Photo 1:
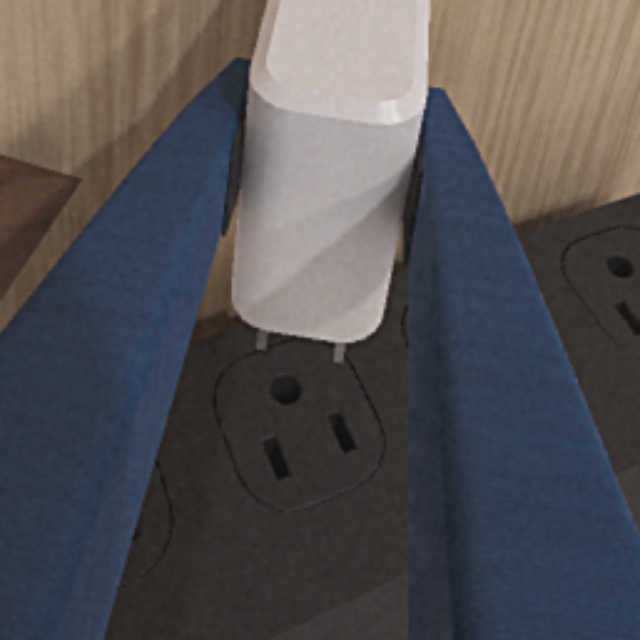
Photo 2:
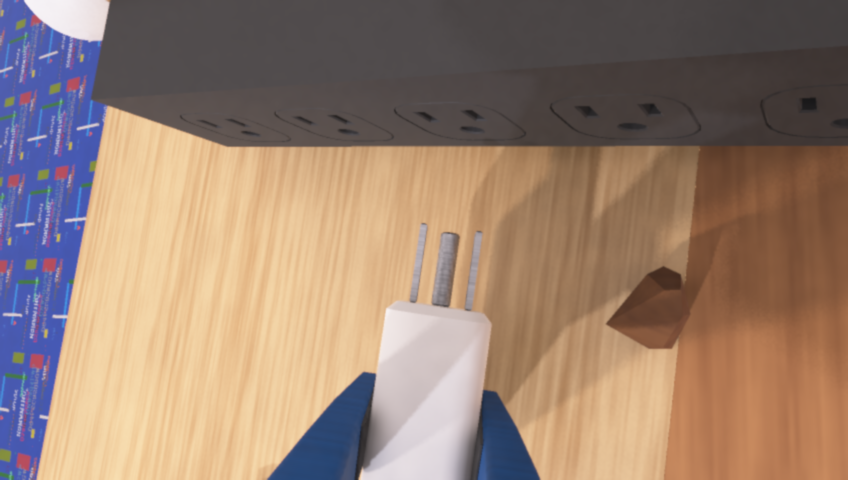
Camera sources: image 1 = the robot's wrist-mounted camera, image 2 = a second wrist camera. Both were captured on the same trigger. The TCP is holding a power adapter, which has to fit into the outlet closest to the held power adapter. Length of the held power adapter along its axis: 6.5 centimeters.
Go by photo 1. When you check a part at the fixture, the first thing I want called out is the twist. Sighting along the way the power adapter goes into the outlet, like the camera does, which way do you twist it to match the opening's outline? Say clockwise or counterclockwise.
counterclockwise
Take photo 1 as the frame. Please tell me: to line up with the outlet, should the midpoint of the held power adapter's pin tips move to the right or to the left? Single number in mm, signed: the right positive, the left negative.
1.4
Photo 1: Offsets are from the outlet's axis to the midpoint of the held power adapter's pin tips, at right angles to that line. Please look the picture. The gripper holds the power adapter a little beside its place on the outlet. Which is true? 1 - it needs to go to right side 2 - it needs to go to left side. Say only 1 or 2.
1
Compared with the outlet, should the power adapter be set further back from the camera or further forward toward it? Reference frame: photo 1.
Further forward
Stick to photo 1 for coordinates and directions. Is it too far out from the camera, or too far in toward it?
Too far out from the camera, 2.0 mm.
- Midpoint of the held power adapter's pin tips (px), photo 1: (305, 313)
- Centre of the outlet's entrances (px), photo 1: (298, 417)
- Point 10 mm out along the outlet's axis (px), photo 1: (303, 383)
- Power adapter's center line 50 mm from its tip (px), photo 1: (336, 91)
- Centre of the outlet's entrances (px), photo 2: (460, 123)
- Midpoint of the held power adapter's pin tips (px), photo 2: (451, 230)
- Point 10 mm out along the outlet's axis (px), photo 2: (454, 163)
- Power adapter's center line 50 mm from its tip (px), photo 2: (421, 441)
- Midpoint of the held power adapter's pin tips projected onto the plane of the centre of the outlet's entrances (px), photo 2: (466, 126)
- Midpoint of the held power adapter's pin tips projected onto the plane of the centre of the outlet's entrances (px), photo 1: (292, 405)
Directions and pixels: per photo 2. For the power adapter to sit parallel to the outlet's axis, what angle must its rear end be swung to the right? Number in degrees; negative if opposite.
0
